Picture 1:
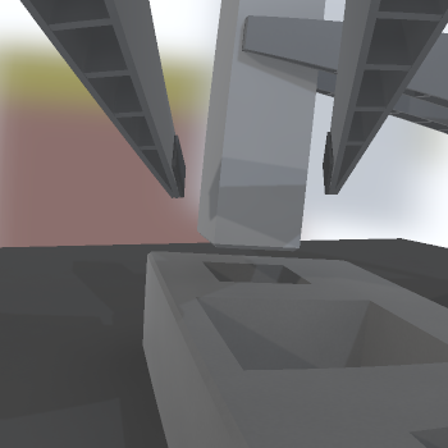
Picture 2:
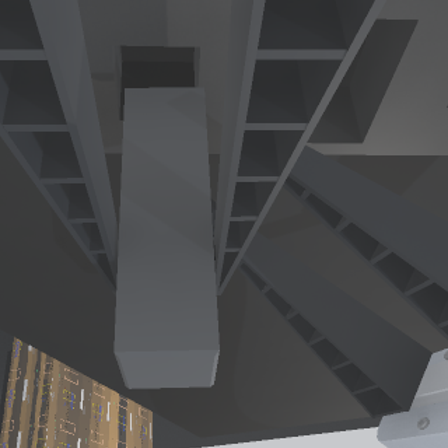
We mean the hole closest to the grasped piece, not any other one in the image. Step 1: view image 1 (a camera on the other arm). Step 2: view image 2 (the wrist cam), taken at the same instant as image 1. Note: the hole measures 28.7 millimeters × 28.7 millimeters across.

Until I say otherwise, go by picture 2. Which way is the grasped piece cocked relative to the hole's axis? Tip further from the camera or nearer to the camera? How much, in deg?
0 degrees
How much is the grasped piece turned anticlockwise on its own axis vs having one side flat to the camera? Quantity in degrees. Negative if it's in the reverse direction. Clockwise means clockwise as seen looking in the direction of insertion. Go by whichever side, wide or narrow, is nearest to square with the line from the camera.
2
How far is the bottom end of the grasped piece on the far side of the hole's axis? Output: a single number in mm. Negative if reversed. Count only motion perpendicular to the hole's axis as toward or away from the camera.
4.6
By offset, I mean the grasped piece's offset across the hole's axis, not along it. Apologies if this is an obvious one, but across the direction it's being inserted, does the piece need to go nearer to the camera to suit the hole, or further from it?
nearer
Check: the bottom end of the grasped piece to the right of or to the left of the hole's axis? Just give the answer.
Right
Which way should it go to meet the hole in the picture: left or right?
Left
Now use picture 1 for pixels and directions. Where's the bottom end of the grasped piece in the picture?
[245, 242]
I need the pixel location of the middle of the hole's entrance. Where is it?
[254, 272]
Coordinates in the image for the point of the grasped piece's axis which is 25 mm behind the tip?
[253, 161]
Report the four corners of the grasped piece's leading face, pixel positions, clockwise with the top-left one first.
[201, 235], [269, 238], [293, 251], [216, 247]
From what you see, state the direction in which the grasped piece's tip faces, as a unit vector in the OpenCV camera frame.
[-0.10, 0.99, 0.14]
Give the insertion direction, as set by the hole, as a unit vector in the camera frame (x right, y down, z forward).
[-0.10, 0.99, 0.14]
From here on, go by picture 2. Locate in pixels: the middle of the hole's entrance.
[156, 86]
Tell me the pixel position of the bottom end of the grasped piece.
[166, 118]
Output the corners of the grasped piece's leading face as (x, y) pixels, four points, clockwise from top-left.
[129, 88], [200, 88], [198, 143], [135, 144]
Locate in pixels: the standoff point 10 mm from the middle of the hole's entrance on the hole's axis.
[156, 106]
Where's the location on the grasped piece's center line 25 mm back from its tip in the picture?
[166, 173]
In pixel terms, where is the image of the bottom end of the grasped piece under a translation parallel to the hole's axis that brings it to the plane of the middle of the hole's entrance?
[165, 98]
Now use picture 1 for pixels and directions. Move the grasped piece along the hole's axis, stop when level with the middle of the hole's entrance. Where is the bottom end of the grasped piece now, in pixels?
[242, 274]
